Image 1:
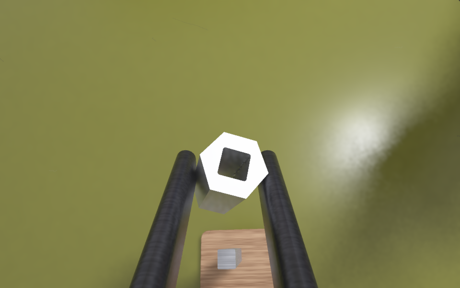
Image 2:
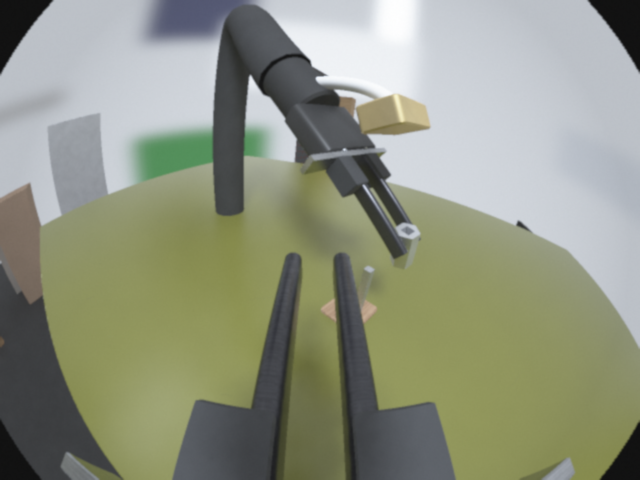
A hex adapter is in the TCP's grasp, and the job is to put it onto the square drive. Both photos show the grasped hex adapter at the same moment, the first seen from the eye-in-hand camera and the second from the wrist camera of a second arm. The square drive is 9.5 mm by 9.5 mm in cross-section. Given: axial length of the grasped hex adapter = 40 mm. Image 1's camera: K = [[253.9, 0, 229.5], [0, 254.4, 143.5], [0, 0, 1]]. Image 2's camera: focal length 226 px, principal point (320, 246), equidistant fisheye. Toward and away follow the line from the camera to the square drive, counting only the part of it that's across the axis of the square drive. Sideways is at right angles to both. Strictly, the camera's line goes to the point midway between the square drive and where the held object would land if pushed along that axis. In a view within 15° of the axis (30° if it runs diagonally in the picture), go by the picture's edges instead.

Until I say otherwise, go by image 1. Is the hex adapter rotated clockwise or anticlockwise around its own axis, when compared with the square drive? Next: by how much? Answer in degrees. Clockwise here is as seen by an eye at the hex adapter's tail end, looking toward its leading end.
Clockwise, 14°
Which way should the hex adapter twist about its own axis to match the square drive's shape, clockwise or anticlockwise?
Anticlockwise
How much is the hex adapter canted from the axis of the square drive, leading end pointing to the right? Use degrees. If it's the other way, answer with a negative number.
-16
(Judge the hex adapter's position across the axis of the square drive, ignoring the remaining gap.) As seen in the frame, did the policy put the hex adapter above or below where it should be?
Above
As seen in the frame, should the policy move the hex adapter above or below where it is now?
Below
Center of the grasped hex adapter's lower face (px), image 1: (216, 189)
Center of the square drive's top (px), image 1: (226, 259)
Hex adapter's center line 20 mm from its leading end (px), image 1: (224, 178)
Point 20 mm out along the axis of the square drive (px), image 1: (222, 261)
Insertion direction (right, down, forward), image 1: [0.09, 0.37, 0.92]
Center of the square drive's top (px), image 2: (369, 269)
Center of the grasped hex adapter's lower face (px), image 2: (400, 261)
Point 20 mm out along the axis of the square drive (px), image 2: (373, 254)
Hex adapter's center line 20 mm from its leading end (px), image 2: (404, 246)
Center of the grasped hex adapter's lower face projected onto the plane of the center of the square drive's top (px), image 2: (393, 281)
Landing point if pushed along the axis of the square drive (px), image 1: (222, 199)
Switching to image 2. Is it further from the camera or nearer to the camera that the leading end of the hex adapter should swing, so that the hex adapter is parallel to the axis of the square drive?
Nearer
